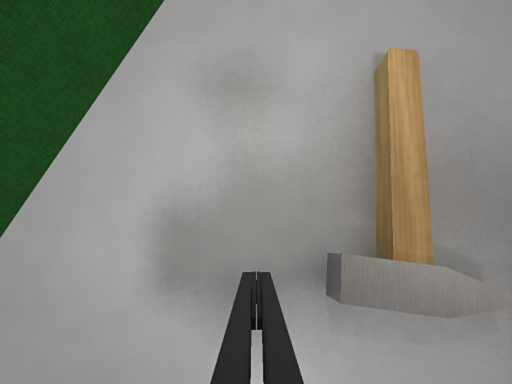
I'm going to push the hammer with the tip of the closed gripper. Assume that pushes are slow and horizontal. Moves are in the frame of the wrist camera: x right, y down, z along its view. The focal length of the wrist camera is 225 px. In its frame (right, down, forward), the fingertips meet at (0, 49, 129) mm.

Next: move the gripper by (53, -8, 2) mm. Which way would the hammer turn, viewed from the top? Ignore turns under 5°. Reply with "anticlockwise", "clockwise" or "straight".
straight
